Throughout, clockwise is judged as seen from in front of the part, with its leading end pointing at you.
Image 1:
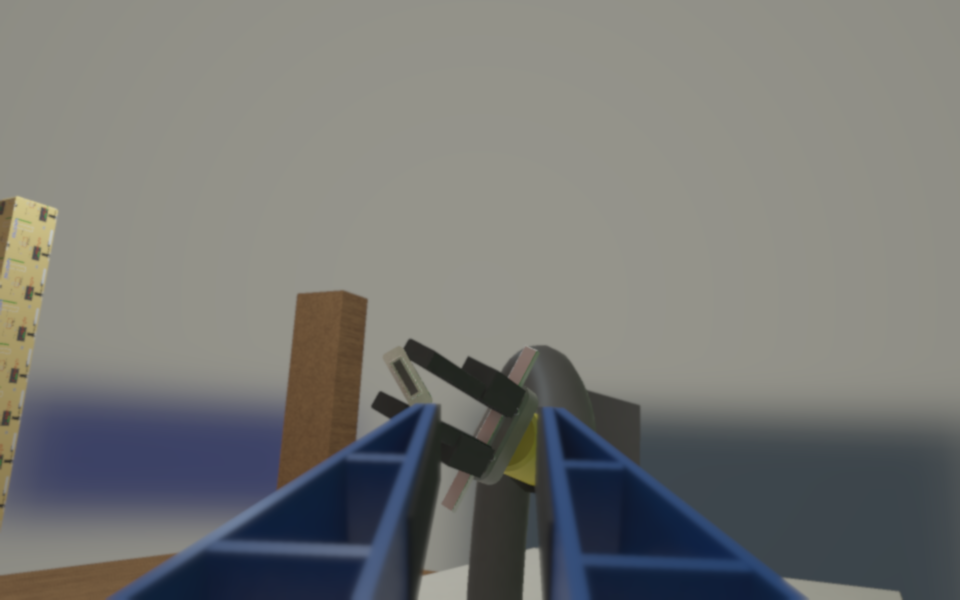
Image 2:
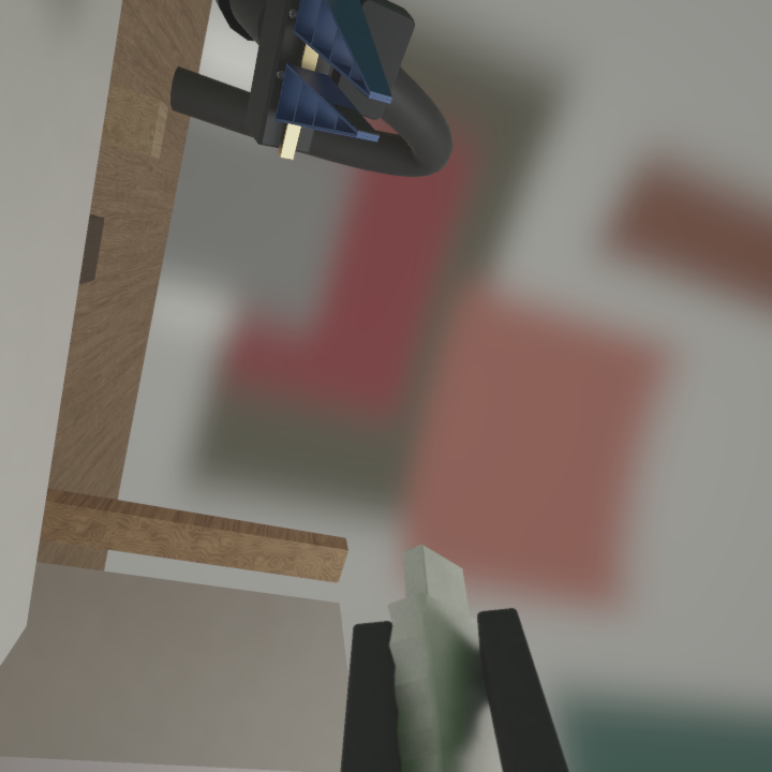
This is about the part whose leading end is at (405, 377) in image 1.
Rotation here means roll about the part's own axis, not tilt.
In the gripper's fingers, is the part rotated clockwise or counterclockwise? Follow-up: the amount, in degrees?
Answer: 31.0° clockwise
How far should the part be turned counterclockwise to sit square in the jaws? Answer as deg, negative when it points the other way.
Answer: 31.0
